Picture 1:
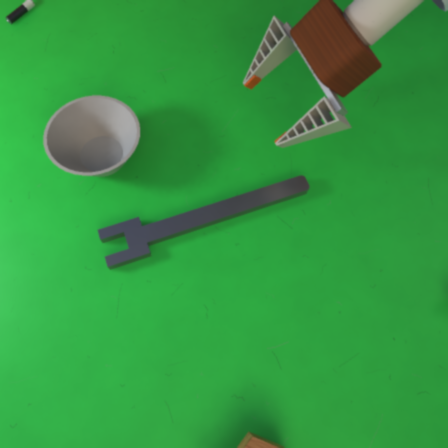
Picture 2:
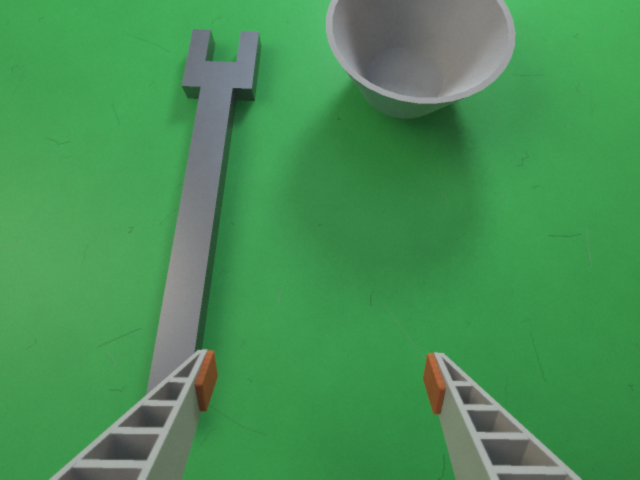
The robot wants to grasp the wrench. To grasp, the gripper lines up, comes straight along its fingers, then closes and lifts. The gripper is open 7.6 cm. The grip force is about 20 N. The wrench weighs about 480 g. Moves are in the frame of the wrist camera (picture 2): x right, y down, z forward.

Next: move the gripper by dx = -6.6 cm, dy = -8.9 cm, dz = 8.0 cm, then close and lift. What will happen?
It's held firmly, and lifts cleanly.

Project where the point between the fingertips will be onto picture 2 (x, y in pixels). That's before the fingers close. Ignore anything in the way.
[205, 164]

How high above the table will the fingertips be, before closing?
1.0 cm

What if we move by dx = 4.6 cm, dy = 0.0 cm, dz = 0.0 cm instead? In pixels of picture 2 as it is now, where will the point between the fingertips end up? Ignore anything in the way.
[447, 364]

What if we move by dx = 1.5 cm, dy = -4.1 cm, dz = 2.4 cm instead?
[354, 249]

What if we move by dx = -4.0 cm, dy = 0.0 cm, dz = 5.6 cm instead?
[241, 328]

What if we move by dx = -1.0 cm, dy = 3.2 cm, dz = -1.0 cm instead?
[291, 468]
